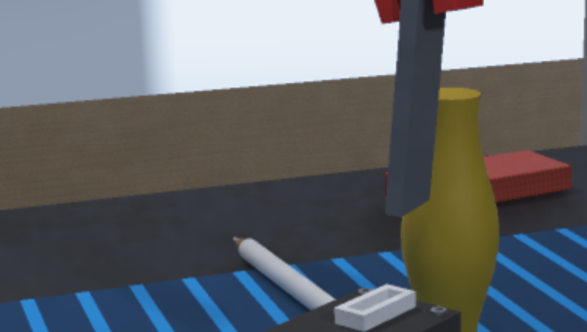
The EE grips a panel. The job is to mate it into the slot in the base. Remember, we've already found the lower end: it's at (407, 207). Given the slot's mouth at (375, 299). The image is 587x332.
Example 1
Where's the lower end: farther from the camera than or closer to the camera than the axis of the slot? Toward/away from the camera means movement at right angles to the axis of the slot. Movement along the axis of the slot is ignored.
farther
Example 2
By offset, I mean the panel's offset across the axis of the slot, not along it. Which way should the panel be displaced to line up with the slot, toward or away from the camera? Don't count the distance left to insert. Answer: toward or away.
toward
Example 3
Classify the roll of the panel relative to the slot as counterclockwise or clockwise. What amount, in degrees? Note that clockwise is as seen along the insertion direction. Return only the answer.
counterclockwise, 10°
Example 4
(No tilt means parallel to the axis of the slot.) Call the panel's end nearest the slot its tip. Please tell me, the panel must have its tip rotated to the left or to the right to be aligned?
To the right.
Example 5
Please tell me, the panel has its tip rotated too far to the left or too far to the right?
Too far to the left.
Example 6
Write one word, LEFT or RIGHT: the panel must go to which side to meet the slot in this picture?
LEFT
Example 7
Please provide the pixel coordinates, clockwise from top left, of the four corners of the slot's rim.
(346, 307), (388, 288), (403, 292), (362, 311)
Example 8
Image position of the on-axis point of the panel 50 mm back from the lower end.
(419, 66)
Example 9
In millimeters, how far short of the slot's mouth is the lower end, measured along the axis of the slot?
28.0 mm
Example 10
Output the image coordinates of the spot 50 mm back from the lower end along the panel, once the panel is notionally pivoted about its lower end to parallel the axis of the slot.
(406, 64)
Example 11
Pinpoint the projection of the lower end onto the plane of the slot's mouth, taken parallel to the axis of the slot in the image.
(408, 282)
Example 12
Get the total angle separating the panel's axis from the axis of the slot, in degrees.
6°
